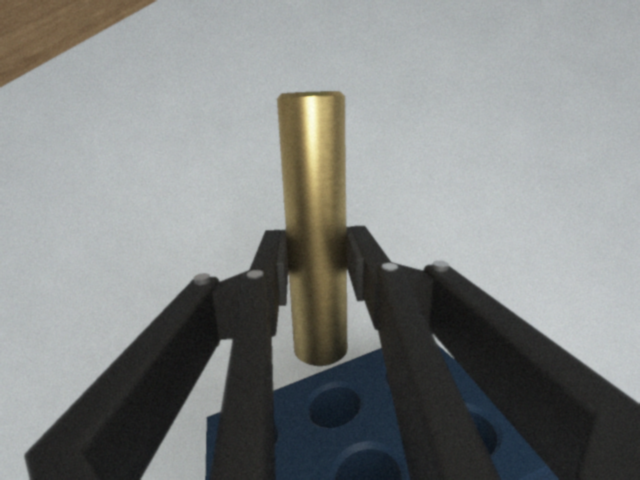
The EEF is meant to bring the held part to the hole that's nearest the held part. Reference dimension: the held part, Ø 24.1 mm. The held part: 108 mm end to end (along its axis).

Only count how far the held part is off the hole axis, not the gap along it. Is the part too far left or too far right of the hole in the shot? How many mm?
Right, 1.0 mm
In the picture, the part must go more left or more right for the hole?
More left
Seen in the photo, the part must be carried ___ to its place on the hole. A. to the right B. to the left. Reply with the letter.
B
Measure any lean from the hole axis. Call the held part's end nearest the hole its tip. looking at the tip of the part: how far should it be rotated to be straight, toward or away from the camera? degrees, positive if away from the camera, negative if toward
-3°
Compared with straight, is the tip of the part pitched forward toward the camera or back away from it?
The tip is pitched back away from the camera.
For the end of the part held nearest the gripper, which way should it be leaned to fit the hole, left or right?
left
